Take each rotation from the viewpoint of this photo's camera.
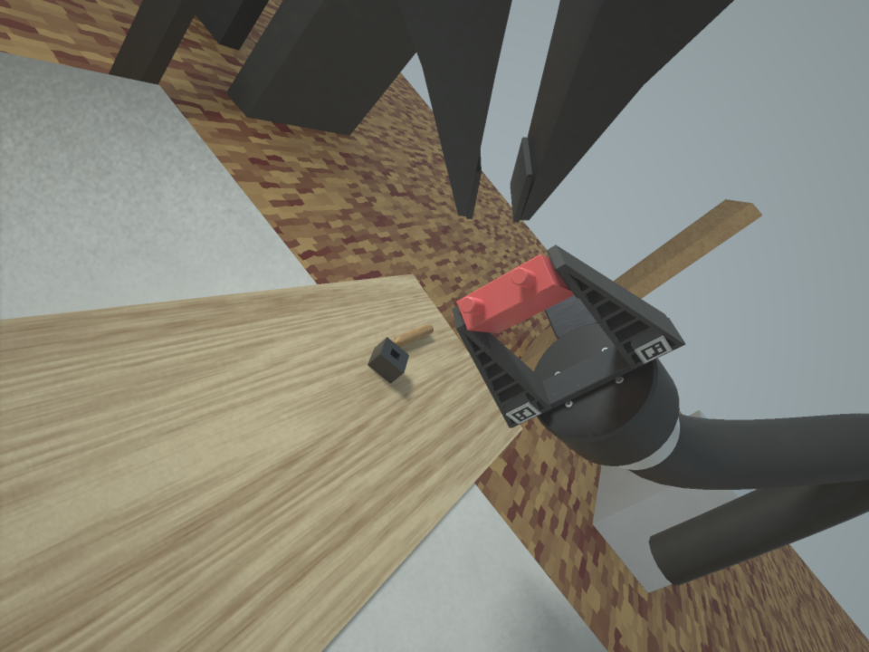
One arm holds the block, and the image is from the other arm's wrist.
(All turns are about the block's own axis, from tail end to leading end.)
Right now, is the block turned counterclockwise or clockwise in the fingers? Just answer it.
clockwise
